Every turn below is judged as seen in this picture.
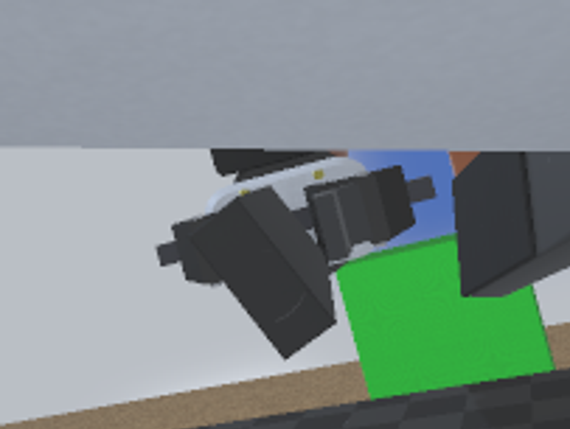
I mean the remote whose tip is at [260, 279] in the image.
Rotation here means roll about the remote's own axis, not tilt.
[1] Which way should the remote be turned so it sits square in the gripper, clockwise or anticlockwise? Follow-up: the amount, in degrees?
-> clockwise, 23.6°
